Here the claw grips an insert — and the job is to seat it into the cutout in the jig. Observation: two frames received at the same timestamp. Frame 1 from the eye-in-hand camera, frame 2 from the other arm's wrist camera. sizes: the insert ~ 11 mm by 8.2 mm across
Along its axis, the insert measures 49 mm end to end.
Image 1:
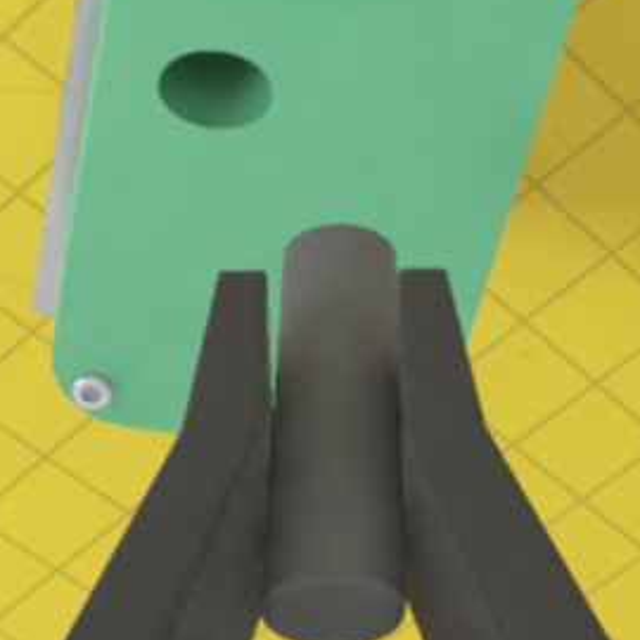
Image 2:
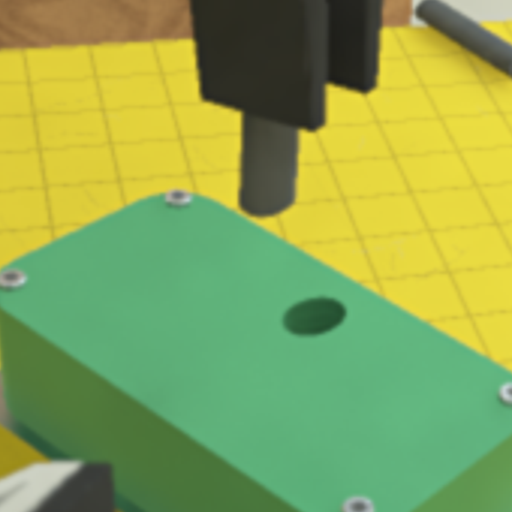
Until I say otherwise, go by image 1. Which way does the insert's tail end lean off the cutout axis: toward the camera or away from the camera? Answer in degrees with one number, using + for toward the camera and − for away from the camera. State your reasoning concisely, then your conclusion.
If it were straight, the insert would be seen about 35° from end-on
It's seen about 34° from end-on
Its tail end leans 35 - 34 = 1° toward the camera, so its tip points away from the camera
Answer: 1
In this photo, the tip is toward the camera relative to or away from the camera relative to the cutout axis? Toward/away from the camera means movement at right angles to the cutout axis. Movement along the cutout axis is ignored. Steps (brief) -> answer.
Image 1: tip at [340, 254], cutout at [215, 90]
Image 2: tip at [267, 204], cutout at [314, 316]
Let g be the gap along the axis, d the offset away from image 1's camera, and s the offset to the right in image 1
s ≈ 12.0 mm
In image 1 it looks 15.7 mm out along the axis: 0.49 g + 0.87 d - 0.05 s = 15.7
In image 2 it looks 17.8 mm out along the axis: 0.79 g + 0.31 d - 0.53 s = 17.8
Solving: g = 29.8 mm, d = 1.9 mm
Answer: away
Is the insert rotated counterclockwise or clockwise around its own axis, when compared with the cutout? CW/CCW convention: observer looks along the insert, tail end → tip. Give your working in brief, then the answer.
Across its tip, its midline runs from [291, 254] to [388, 254]
Matched to the cutout, that would run from [292, 245] to [387, 263]
So it's rolled about 13° counterclockwise
Answer: counterclockwise
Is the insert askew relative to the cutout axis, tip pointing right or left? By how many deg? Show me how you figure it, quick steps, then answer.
Tip at [340, 254]
30 mm back along its center line: [336, 454]
If it were straight, that would be at [358, 457]
The difference has a component of 22.5 px left
At about 11.99 px/mm, that's 22.5 / 11.99 = 1.9 mm
Its tail end leans asin(1.9 / 30) = 4° that way, so its tip points right
Answer: right, 4°
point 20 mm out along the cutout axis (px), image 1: [215, 188]
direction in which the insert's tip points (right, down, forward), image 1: [-0.01, -0.57, 0.82]
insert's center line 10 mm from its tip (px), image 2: [270, 149]
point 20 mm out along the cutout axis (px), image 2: [316, 222]
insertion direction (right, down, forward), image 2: [-0.11, 0.81, 0.58]
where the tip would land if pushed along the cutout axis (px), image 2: [267, 348]
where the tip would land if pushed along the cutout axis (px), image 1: [326, 102]
